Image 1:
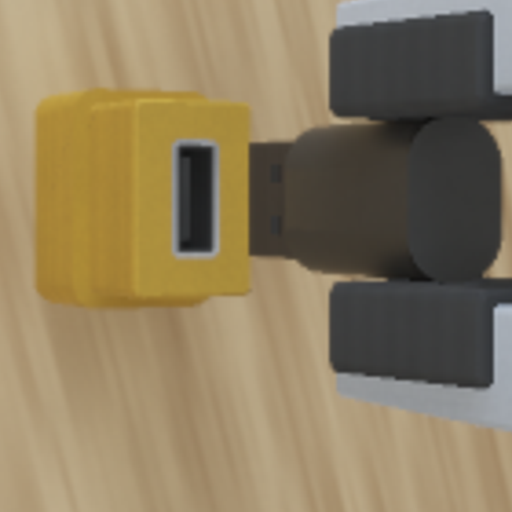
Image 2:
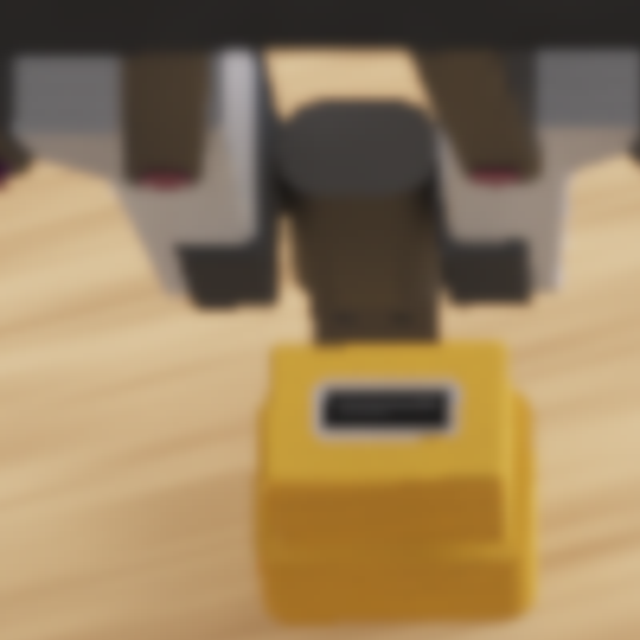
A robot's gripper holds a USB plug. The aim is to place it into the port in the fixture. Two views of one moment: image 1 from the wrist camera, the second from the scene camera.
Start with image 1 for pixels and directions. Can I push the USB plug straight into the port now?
Yes. It's lined up and straight, so slide it straight in.
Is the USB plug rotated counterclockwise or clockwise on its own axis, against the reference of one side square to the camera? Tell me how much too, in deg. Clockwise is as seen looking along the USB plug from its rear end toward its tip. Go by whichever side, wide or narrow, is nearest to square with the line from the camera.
0 deg
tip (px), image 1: x=265, y=199
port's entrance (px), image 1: x=195, y=198
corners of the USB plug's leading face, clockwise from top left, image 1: x=246, y=142, x=283, y=143, x=283, y=255, x=246, y=256
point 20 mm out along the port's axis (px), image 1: x=285, y=198
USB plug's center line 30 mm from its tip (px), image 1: x=437, y=199
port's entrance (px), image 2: x=386, y=409
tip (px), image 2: x=377, y=327
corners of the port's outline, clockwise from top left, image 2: x=322, y=387, x=452, y=385, x=451, y=430, x=320, y=432
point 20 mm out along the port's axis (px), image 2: x=375, y=303
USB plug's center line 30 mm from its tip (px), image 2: x=359, y=160
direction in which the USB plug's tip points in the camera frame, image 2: [-0.06, 0.53, 0.85]
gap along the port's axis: 15.7 mm
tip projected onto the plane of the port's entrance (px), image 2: x=385, y=409
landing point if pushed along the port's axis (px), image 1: x=195, y=199
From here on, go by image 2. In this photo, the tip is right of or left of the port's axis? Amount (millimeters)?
left, 0.1 mm
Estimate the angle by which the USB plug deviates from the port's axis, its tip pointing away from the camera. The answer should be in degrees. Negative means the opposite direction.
0
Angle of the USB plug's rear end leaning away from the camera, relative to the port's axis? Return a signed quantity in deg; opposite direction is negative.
0
